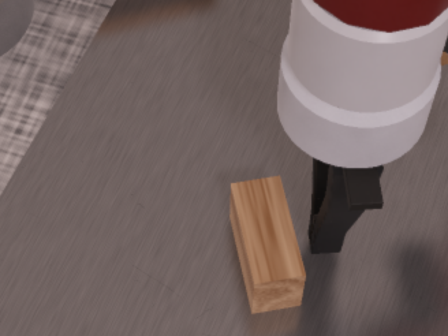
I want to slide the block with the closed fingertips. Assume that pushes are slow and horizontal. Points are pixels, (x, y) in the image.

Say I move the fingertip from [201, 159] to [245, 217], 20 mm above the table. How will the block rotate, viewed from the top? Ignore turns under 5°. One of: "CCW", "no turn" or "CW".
no turn
